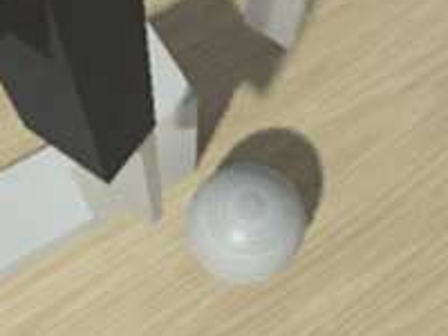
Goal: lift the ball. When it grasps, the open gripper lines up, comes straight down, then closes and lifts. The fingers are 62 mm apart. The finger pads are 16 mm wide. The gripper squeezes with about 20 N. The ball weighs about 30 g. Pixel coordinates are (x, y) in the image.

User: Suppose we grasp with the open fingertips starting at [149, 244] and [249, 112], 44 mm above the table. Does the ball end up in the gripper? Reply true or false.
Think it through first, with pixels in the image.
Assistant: Way in: clear.
Between the pads: nothing. They close 2 mm short of it.
Answer: false
